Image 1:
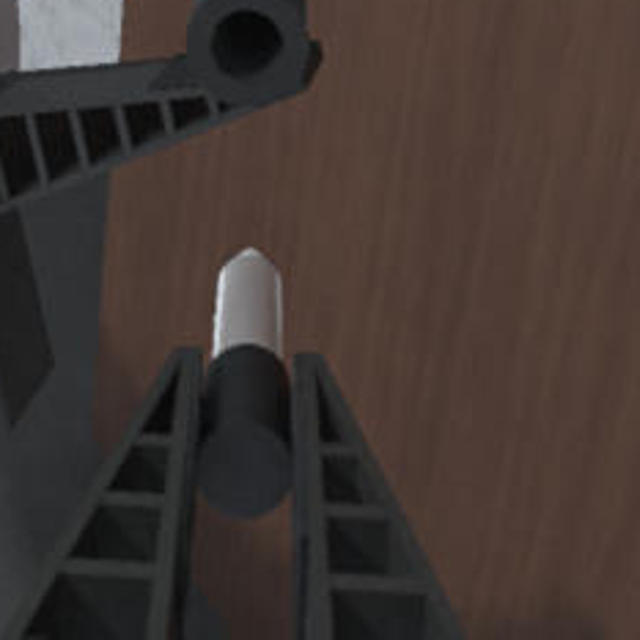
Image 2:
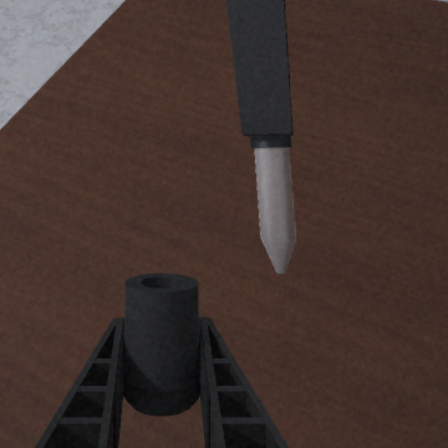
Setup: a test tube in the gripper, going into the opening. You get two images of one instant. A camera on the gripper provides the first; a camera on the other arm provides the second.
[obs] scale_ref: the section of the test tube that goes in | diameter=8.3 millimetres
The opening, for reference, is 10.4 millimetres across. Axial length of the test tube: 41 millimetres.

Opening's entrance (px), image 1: (246, 45)
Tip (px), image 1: (250, 255)
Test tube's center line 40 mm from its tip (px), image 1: (244, 464)
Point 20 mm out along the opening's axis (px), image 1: (240, 106)
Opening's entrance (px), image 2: (161, 282)
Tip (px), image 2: (281, 272)
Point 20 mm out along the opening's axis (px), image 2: (161, 193)
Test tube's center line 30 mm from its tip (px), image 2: (270, 138)
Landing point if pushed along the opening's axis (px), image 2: (282, 288)
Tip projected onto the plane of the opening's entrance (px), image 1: (251, 242)
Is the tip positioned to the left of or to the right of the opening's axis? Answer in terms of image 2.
Right
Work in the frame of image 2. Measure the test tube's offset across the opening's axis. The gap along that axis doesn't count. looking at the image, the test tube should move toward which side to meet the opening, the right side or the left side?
the left side
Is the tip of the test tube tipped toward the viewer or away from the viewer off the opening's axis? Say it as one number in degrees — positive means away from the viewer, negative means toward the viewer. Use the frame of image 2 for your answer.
-1
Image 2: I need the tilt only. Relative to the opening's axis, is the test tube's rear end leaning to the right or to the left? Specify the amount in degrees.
Left, 1°
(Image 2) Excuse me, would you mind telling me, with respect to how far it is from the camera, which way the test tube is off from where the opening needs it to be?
Too near the camera
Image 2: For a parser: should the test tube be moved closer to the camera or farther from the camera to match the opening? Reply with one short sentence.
It should be moved farther from the camera.
